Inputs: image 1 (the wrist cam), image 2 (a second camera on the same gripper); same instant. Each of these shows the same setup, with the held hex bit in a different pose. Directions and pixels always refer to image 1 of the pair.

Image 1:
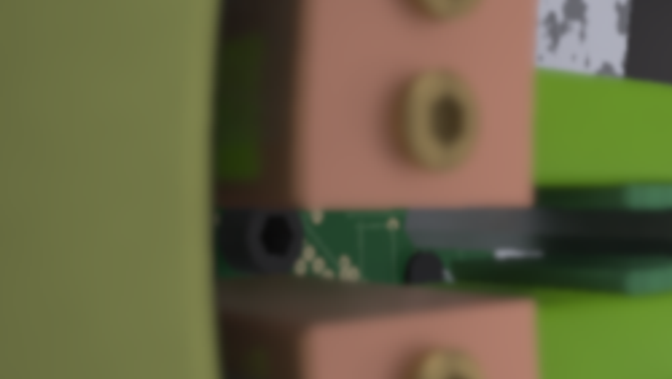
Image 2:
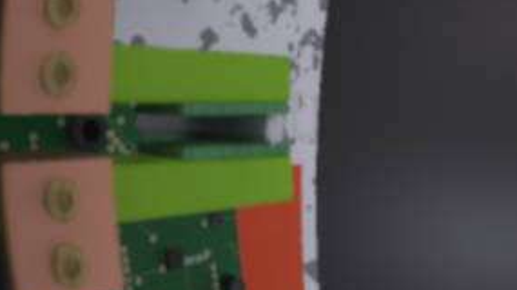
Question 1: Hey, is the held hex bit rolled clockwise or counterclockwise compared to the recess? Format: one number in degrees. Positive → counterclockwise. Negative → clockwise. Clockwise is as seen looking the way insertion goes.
+12
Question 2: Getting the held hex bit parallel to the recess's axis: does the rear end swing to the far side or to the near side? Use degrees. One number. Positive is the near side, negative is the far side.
+7

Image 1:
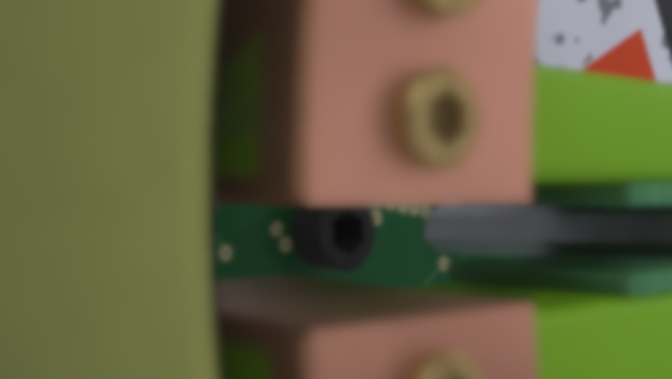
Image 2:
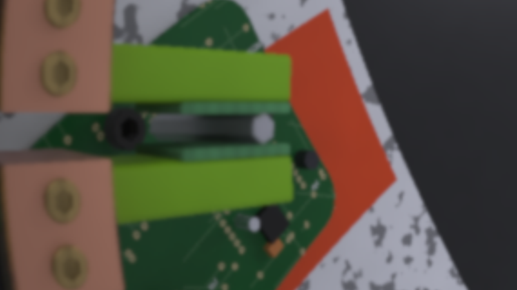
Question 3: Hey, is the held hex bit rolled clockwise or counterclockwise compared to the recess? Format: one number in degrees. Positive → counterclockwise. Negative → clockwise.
-12
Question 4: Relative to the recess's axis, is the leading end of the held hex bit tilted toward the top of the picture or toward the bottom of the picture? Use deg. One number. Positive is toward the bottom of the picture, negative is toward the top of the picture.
+1
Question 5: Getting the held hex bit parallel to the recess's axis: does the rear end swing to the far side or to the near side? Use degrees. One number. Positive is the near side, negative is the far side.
+3

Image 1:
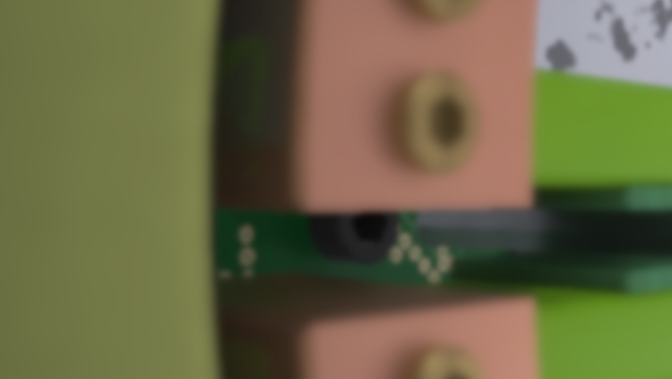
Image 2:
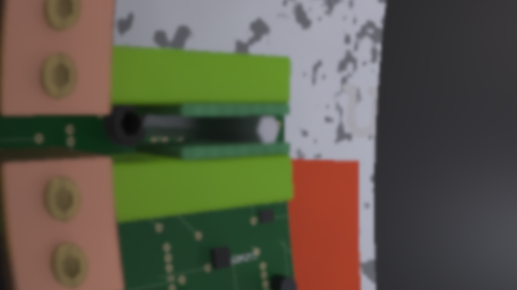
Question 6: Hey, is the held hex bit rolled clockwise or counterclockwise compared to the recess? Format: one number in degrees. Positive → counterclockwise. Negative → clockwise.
+2
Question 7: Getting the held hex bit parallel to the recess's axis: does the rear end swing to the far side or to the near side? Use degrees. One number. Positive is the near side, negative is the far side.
+8

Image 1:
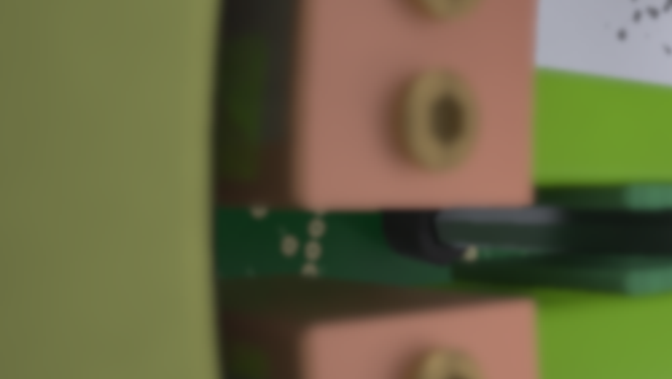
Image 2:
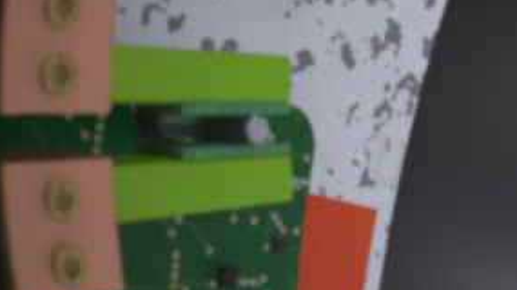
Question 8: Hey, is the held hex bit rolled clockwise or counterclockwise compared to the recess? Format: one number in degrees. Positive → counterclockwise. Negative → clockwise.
-2
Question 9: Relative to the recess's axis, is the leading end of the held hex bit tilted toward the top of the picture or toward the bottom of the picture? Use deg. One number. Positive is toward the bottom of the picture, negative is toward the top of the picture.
+6

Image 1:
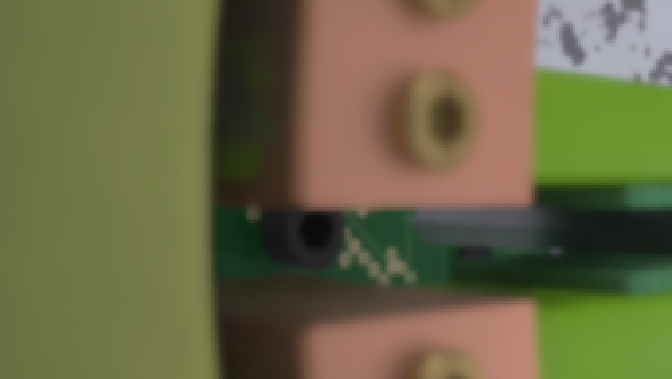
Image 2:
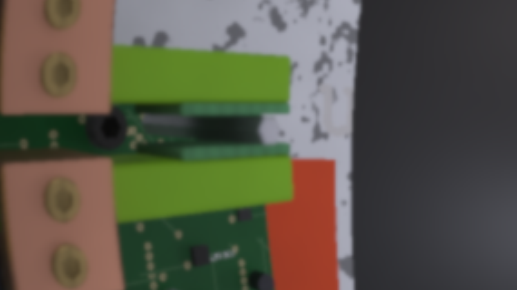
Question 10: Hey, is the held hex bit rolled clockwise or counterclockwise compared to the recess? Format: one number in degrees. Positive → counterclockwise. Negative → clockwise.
-1
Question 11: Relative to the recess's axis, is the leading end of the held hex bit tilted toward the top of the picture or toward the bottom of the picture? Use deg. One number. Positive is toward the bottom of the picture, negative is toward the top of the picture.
-1
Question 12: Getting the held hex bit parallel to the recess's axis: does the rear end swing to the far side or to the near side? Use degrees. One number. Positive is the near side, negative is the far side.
+9
